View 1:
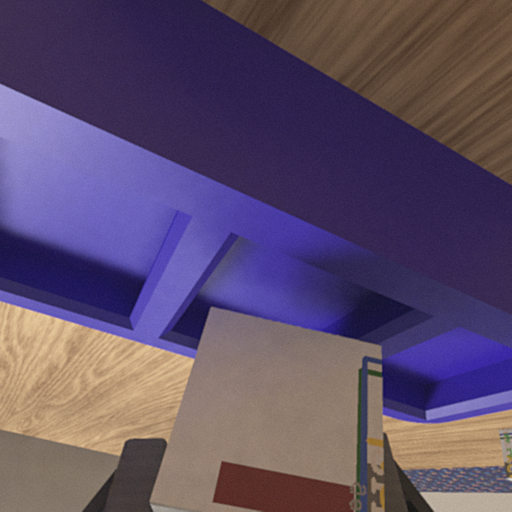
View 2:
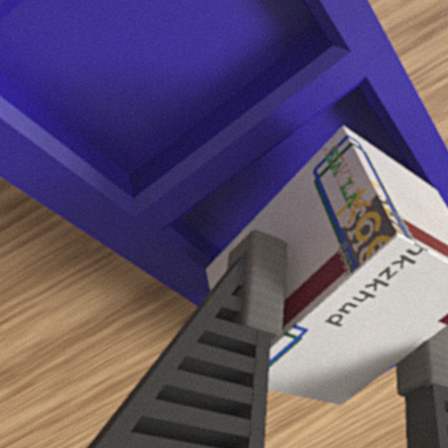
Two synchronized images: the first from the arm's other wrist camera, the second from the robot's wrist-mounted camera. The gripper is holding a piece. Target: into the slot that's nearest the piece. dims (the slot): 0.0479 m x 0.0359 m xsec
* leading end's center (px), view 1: [275, 373]
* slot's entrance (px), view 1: [275, 329]
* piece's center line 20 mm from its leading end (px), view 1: [256, 484]
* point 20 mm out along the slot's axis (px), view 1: [257, 429]
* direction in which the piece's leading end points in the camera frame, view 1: [0.12, -0.74, 0.66]
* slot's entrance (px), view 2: [309, 213]
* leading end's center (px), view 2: [322, 228]
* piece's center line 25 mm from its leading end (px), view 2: [360, 323]
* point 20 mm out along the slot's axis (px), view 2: [340, 274]
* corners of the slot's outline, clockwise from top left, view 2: [170, 232], [362, 89], [429, 196], [269, 308]
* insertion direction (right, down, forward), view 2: [-0.34, -0.68, 0.65]
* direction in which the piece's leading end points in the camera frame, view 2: [-0.30, -0.73, 0.61]
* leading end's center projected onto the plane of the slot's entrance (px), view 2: [309, 203]
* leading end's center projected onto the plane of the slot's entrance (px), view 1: [281, 334]

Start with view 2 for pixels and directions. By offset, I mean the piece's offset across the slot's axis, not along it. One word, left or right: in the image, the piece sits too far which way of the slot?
right

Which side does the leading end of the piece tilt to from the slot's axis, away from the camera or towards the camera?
towards

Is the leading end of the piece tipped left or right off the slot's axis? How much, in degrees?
right, 4°

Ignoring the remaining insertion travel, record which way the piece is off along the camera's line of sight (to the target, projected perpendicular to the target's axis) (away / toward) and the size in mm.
Toward, 2.6 mm

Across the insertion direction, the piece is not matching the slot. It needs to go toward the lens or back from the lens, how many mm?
Back from the lens, 2.6 mm.

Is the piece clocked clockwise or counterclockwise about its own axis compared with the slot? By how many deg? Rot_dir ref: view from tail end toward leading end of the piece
counterclockwise, 16°

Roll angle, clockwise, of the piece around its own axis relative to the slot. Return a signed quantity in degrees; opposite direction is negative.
-16

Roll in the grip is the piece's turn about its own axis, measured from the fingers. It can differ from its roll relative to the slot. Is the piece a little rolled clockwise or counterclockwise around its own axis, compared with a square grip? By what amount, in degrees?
clockwise, 9°

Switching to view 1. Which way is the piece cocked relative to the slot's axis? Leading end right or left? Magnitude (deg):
0°

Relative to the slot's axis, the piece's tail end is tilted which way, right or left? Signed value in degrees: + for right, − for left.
0

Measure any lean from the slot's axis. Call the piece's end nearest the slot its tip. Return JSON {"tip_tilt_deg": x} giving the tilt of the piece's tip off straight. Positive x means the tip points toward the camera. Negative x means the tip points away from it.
{"tip_tilt_deg": -5}

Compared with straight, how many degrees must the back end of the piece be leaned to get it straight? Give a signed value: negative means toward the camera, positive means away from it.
+5°
